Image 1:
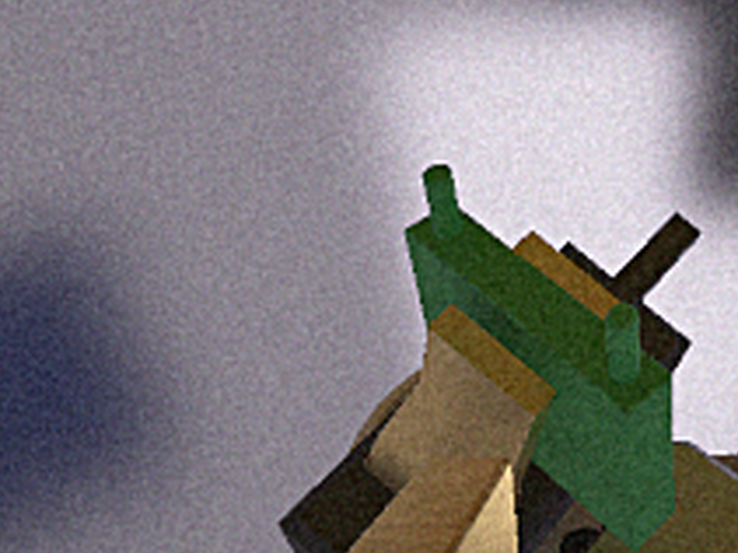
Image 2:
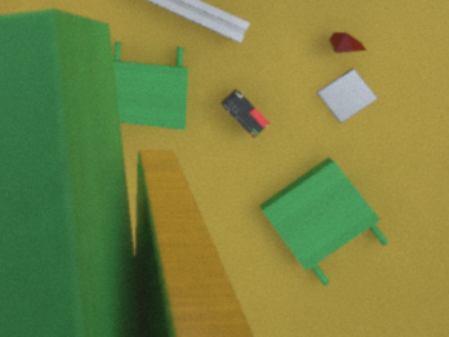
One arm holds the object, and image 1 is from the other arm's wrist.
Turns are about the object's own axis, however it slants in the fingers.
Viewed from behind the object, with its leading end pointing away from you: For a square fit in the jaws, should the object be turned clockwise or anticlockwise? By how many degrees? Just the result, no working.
Clockwise, 6.0°

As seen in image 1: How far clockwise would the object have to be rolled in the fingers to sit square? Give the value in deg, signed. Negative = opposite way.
-6.0
